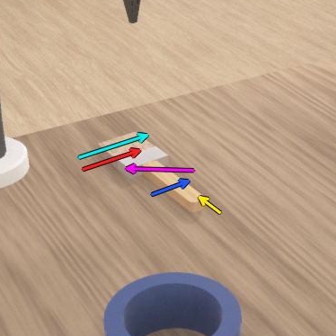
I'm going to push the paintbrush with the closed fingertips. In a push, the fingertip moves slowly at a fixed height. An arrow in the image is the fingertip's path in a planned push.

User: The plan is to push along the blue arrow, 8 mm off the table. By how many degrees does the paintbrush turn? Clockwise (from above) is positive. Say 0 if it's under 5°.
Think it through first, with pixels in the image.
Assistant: The push goes from (152, 194) to (187, 181).
In the image, it goes mostly right.
The center of mass is at (146, 165).
The push's line passes below the center of mass.
Pushing right, below the center of mass, turns it counterclockwise.
Answer: -18
